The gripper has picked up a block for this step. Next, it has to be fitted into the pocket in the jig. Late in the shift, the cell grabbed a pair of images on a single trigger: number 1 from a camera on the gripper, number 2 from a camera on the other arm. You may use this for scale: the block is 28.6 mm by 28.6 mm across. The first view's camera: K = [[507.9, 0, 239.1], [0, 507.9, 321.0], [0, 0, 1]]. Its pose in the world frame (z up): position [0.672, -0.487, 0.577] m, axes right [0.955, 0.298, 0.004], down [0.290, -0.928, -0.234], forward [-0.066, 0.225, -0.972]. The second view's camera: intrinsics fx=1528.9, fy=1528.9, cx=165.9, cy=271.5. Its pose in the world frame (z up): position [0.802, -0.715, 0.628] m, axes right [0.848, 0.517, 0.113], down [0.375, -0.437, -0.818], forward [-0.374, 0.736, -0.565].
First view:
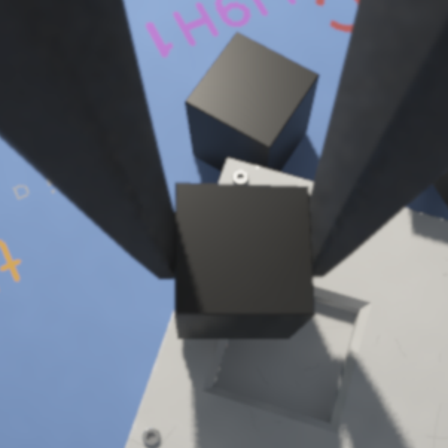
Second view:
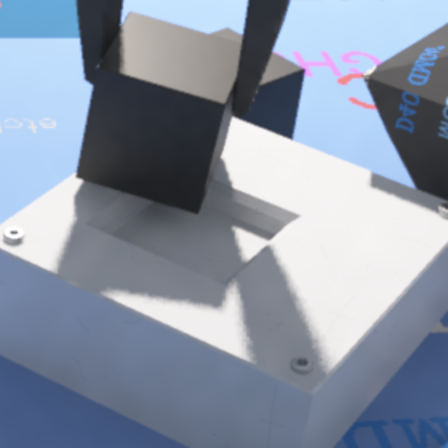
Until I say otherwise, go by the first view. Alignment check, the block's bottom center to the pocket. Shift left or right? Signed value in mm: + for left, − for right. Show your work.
Bottom at (233, 285), pocket at (288, 345)
Gap along the axis ≈ 1.8 mm
Pushed straight in, it lands at (233, 287)
Its miss has a component of 55.0 px left
Scale that way ≈ 3.82 px/mm
Offset = 55.0 / 3.82 = 14.4 mm
=> -14.4

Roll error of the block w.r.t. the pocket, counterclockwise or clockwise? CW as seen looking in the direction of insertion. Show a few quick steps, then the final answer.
Across its bottom, its midline runs from (178, 285) to (286, 286)
Matched to the pocket, that would run from (181, 268) to (284, 302)
So it's rolled about 18° counterclockwise
=> counterclockwise

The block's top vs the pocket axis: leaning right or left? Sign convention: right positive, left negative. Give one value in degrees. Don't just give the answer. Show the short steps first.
Bottom at (233, 285)
20 mm back along its center line: (240, 261)
If it were straight, that would be at (232, 258)
The difference has a component of 8.0 px right
At about 4.47 px/mm, that's 8.0 / 4.47 = 1.8 mm
Its top leans asin(1.8 / 20) = 5° that way, so its bottom points left
=> 5

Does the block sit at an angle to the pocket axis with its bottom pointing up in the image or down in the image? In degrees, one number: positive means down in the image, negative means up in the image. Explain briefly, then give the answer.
Bottom at (233, 285)
20 mm back along its center line: (240, 261)
If it were straight, that would be at (232, 258)
The difference has a component of 2.4 px down in the image
At about 4.22 px/mm, that's 2.4 / 4.22 = 0.6 mm
Its top leans asin(0.6 / 20) = 2° that way, so its bottom points up in the image
=> -2

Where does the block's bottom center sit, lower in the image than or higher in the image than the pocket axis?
higher

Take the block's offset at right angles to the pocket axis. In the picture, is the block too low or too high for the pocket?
It's too high in the picture.
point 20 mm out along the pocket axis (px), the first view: (297, 328)
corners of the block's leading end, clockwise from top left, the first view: (178, 233), (284, 235), (288, 339), (177, 339)
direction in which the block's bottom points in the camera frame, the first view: [-0.09, 0.21, 0.97]
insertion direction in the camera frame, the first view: [0.00, 0.23, 0.97]
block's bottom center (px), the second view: (151, 164)
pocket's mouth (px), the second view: (195, 219)
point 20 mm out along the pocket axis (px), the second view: (207, 141)
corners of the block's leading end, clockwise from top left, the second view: (108, 117), (223, 151), (197, 215), (74, 178)
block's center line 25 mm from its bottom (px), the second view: (172, 71)
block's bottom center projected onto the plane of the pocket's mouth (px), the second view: (150, 171)

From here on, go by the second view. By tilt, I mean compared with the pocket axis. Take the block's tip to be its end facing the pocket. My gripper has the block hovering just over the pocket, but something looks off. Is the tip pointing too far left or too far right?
Too far left.

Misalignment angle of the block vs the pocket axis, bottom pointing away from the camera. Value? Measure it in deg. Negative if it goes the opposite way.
2

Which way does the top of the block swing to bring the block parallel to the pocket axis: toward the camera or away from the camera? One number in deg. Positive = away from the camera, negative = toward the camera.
2
